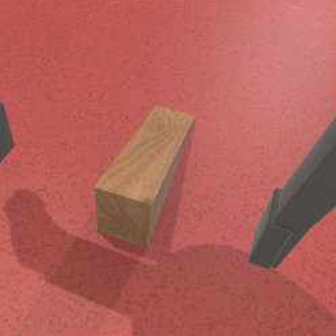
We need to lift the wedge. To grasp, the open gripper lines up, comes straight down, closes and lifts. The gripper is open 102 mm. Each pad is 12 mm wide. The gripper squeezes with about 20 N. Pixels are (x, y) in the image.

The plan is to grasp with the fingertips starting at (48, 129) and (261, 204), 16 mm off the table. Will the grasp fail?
No
